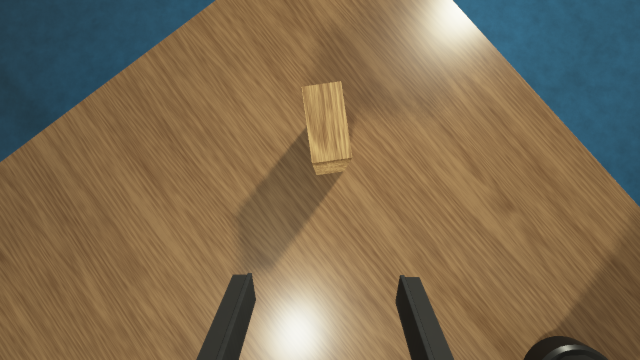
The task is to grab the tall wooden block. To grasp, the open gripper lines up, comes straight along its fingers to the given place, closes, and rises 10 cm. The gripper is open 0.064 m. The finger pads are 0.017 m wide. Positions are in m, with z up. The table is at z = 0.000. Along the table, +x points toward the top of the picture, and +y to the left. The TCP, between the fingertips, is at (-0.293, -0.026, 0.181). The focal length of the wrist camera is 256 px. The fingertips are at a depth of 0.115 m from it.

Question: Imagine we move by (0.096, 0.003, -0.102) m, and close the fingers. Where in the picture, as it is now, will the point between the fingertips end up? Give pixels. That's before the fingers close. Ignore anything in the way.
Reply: (321, 134)

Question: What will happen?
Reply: It's held firmly, and lifts cleanly.

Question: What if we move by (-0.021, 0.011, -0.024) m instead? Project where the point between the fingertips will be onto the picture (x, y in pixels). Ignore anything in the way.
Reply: (304, 312)

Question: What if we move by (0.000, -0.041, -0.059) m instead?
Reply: (386, 257)

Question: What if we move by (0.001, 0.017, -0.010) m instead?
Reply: (290, 277)

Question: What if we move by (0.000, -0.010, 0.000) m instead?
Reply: (346, 287)

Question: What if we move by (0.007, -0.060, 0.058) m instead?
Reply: (595, 346)

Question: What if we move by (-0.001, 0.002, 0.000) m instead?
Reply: (320, 290)

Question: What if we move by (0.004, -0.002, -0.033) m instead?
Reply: (328, 261)
